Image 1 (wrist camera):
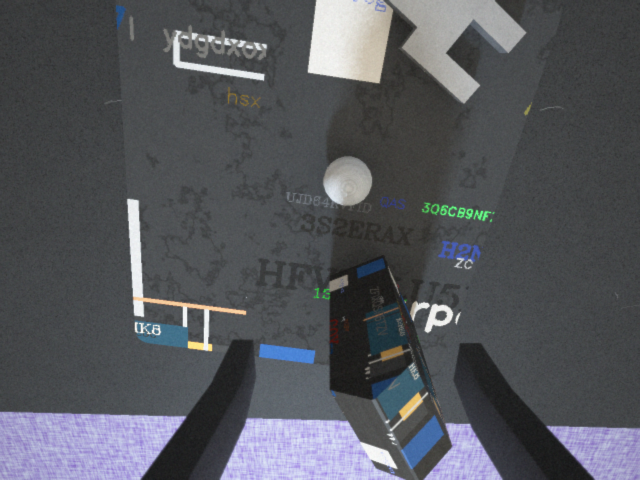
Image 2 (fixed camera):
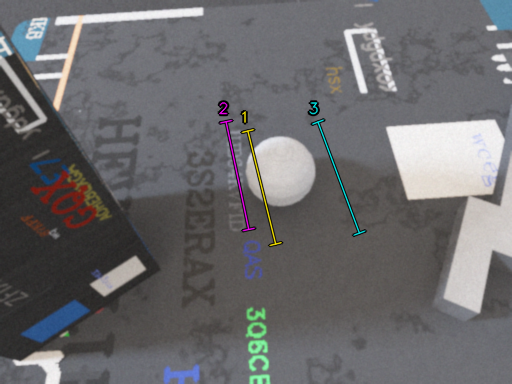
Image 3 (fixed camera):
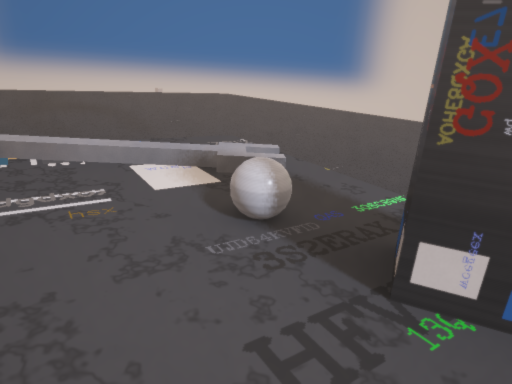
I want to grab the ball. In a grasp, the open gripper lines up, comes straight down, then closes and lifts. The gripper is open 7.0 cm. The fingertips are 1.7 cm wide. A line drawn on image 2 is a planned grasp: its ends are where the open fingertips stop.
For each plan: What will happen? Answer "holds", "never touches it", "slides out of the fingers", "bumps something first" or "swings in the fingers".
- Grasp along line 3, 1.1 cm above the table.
never touches it
